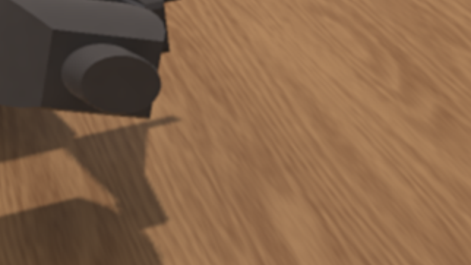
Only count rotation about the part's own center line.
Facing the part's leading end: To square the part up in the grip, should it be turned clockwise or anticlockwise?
anticlockwise
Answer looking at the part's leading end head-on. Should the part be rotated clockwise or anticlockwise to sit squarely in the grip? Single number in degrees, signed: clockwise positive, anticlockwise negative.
-18
